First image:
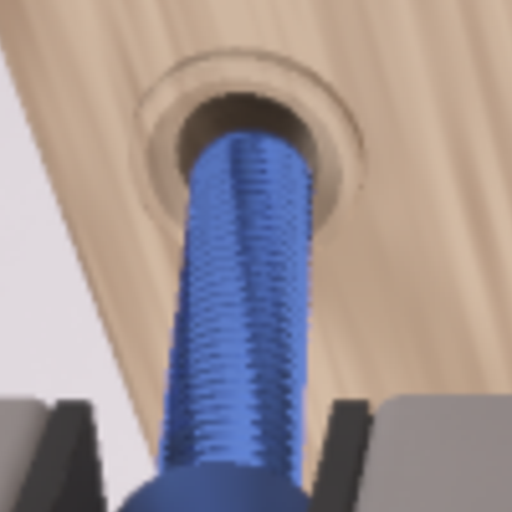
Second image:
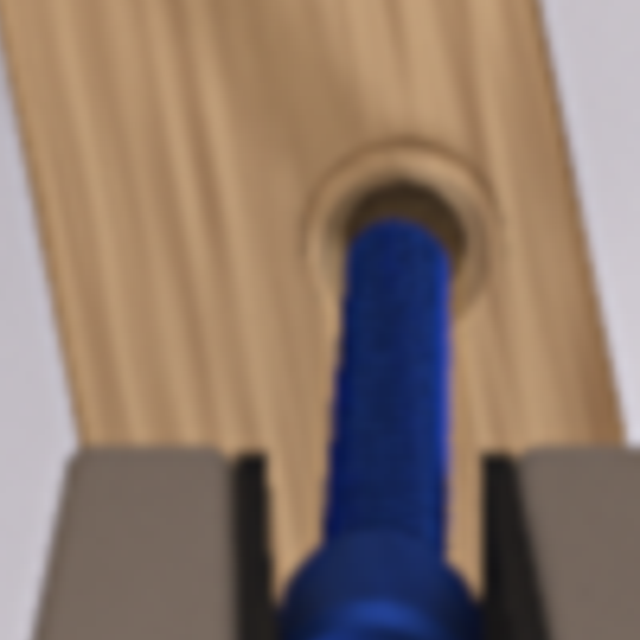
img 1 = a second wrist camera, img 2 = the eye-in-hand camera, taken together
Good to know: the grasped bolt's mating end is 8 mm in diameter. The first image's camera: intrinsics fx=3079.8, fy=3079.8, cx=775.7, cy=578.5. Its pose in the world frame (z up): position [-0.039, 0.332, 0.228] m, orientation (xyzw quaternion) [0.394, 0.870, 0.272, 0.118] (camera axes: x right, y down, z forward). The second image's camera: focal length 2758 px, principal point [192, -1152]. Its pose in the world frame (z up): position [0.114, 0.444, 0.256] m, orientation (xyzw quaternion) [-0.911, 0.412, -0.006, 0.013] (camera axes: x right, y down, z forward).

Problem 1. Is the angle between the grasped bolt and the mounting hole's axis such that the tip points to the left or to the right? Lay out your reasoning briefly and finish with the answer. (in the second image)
Tip at [396, 270]
30 mm back along its center line: [386, 504]
If it were straight, that would be at [432, 504]
The difference has a component of 45.4 px to the left
At about 16.01 px/mm, that's 45.4 / 16.01 = 2.8 mm
Its rear end leans asin(2.8 / 30) = 5° that way, so its tip points to the right
Answer: right
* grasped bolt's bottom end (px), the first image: [252, 182]
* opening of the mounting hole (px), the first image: [244, 168]
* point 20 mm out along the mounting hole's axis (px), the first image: [199, 322]
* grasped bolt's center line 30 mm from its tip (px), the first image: [233, 426]
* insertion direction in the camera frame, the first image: [-0.01, -0.57, 0.82]
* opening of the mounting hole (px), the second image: [405, 254]
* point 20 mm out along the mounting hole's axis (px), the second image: [428, 397]
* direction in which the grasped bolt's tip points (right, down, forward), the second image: [0.10, 0.03, 1.00]
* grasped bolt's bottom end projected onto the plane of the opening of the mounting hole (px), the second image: [394, 255]
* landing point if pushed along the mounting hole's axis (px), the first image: [257, 167]

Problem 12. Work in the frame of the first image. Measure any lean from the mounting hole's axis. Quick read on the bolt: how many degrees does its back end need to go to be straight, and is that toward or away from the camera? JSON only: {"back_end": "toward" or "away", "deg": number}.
{"back_end": "away", "deg": 2}

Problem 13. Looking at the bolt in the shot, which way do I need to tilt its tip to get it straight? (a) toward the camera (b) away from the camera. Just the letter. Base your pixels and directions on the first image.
a
